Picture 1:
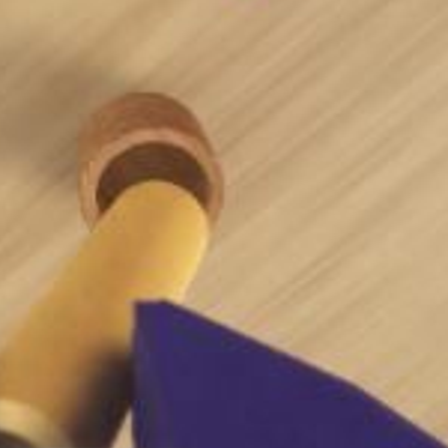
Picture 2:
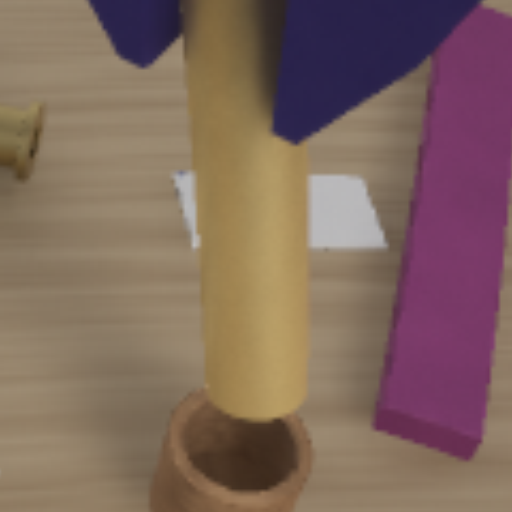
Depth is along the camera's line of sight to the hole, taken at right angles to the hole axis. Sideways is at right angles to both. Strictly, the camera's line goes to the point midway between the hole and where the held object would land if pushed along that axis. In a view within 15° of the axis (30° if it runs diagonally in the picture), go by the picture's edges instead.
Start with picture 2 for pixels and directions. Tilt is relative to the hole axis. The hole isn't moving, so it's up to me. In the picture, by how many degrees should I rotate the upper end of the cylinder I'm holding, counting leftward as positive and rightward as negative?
-15°

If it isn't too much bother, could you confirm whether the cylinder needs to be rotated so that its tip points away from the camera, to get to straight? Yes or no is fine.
Yes

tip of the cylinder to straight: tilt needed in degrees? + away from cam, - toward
+10°

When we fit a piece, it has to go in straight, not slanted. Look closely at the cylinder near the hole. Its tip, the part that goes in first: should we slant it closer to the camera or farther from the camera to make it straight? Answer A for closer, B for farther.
B
